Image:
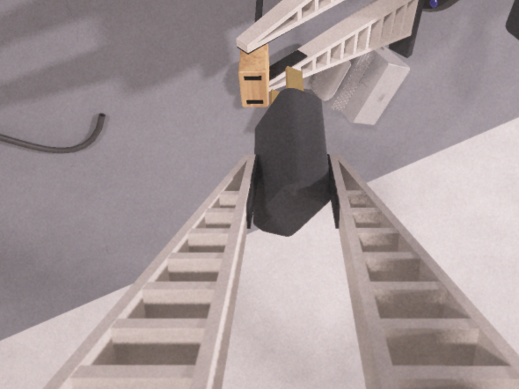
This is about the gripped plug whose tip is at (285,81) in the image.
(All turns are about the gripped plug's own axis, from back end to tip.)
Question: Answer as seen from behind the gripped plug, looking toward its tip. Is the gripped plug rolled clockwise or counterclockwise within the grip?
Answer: clockwise

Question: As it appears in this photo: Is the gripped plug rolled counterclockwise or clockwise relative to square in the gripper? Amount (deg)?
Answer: clockwise, 28 degrees

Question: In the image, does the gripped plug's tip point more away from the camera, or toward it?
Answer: away
